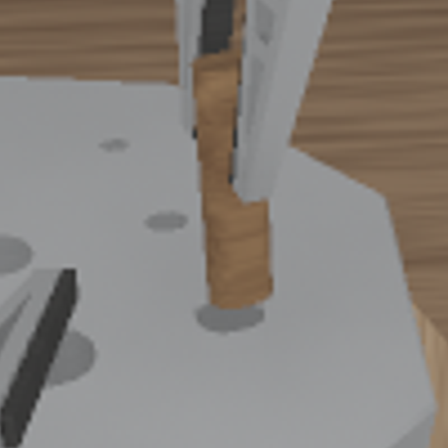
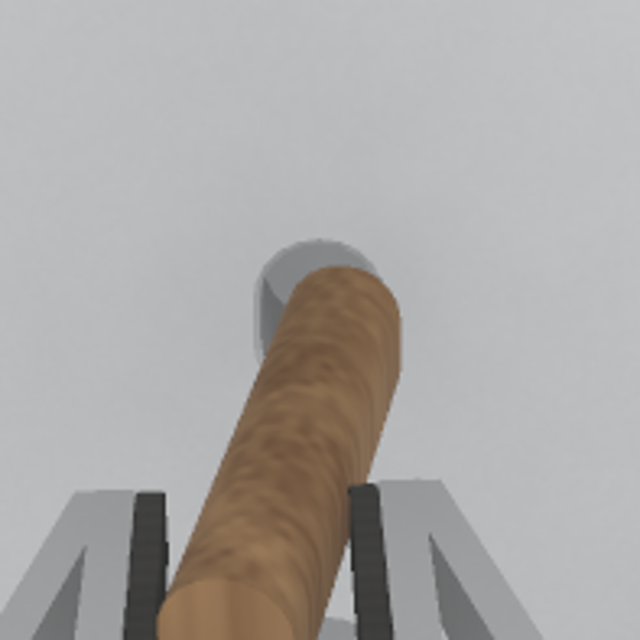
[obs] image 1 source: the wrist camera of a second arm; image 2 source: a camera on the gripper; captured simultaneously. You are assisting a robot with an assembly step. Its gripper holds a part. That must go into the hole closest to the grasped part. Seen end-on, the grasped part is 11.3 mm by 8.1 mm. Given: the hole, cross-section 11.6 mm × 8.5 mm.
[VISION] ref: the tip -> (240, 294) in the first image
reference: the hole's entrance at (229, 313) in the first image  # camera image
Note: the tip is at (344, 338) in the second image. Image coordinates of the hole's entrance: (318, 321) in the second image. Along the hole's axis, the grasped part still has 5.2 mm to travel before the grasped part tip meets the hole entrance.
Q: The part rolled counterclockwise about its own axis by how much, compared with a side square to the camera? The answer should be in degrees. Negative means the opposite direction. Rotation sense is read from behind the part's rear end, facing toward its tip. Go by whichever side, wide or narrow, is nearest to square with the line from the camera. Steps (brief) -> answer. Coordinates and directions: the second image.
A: Across its tip, its midline runs from (287, 335) to (401, 340)
Square to the camera, that would run from (290, 318) to (398, 358)
So it's rolled about 19° counterclockwise
=> 19
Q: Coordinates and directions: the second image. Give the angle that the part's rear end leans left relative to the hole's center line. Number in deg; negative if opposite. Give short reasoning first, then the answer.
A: Tip at (344, 338)
30 mm back along its center line: (264, 557)
If it were straight, that would be at (348, 538)
The difference has a component of 83.7 px left
At about 16.47 px/mm, that's 83.7 / 16.47 = 5.1 mm
Its rear end leans asin(5.1 / 30) = 10° that way, so its tip points right
=> 10
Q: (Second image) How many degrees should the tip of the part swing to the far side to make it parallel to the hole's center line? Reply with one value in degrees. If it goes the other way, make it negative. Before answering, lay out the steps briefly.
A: If it were straight, the part would be seen about 24° from end-on
It's seen about 28° from end-on
Its rear end leans 28 - 24 = 4° to the far side, so its tip points to the near side
=> 4
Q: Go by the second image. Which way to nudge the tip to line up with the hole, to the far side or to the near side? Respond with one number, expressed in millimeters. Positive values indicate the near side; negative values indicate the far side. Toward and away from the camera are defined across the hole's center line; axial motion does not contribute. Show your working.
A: The second image: tip at (344, 338), hole at (318, 321)
The first image: tip at (240, 294), hole at (229, 313)
Let g be the gap along the axis, d the offset away from the second image's camera, and s the offset to the right in the second image
s ≈ 1.8 mm
In the second image it looks 1.2 mm out along the axis: 0.4 g + 0.92 d - 0.01 s = 1.2
In the first image it looks 3.3 mm out along the axis: 0.77 g - 0.3 d - 0.56 s = 3.3
Solving: g = 5.2 mm, d = -0.9 mm
=> -0.9
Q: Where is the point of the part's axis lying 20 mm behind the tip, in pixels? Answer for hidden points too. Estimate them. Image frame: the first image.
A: (234, 188)
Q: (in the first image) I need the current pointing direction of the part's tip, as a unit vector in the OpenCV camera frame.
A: [0.04, 0.88, 0.47]
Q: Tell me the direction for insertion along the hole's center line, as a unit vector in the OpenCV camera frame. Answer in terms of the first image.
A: [-0.09, 0.81, 0.57]
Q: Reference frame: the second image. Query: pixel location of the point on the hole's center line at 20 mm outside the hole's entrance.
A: (318, 442)
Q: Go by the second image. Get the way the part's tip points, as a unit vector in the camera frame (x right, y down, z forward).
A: [0.24, -0.47, 0.85]
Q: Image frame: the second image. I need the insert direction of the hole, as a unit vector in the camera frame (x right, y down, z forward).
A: [0.07, -0.43, 0.90]
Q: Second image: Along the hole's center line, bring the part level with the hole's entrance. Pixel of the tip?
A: (343, 309)
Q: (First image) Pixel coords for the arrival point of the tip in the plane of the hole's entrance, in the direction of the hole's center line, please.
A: (238, 318)
